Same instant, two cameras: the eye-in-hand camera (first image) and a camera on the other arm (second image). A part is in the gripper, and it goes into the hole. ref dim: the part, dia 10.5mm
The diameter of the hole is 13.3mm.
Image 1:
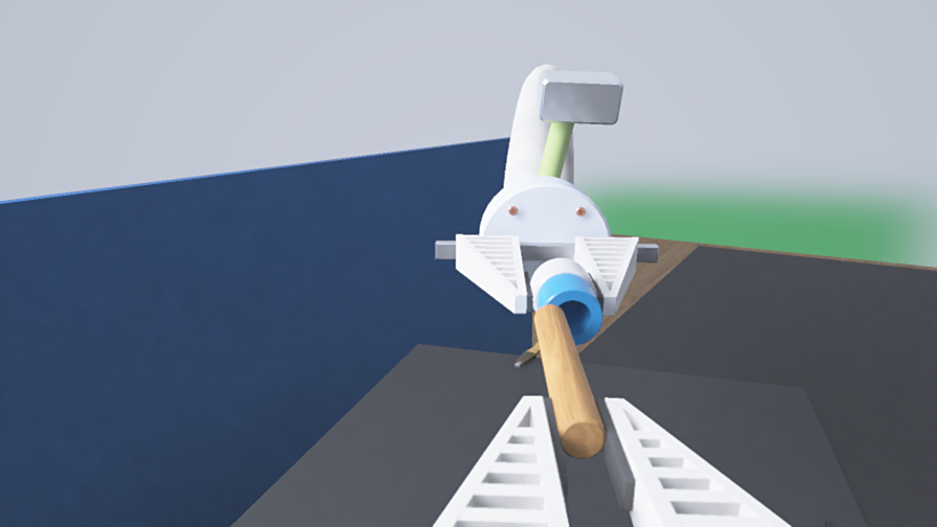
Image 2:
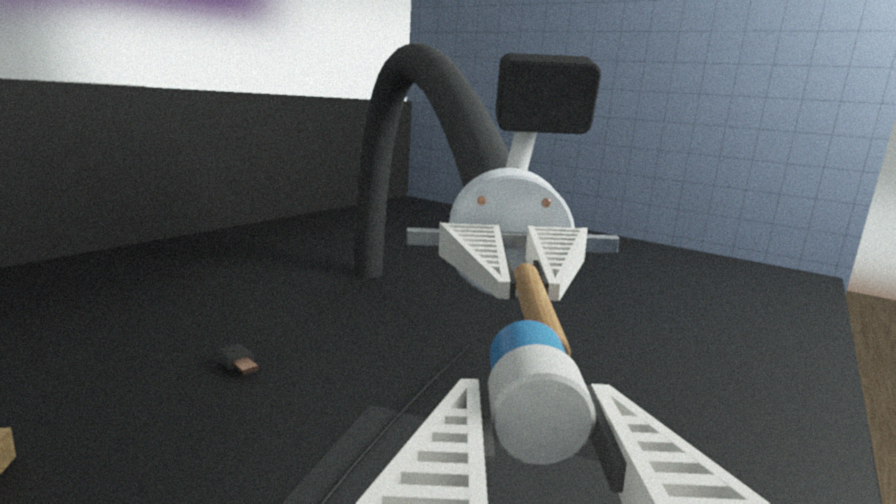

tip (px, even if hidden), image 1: (549, 318)
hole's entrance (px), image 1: (572, 318)
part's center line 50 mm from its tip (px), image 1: (568, 387)
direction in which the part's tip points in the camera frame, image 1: [0.04, -0.27, 0.96]
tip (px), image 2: (552, 354)
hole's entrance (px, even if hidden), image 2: (526, 353)
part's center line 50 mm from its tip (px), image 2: (532, 294)
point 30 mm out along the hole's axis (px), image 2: (516, 314)
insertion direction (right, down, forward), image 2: [-0.03, 0.27, -0.96]
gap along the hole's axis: 0.2 mm
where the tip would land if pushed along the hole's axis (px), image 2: (553, 354)
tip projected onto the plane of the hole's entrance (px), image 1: (549, 317)
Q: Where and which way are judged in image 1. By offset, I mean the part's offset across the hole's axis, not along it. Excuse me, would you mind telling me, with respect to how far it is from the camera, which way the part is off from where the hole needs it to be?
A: Too near the camera
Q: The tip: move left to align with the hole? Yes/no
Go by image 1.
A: no
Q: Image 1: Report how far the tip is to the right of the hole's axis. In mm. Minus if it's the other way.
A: -7.4
